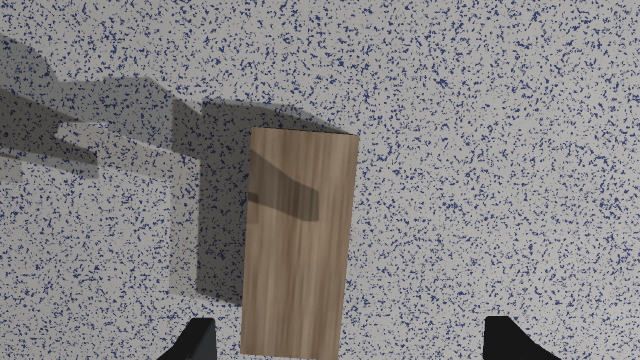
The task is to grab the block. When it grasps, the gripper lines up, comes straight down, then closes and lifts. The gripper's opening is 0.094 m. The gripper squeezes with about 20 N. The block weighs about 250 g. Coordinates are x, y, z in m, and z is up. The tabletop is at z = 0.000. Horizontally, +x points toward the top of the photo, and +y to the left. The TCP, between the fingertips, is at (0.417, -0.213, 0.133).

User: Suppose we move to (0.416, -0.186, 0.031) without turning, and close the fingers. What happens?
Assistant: It's held firmly, and lifts cleanly.

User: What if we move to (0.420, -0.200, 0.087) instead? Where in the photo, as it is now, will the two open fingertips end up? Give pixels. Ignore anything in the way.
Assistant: (216, 277) and (412, 275)

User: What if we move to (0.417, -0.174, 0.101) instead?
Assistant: (148, 296) and (362, 295)
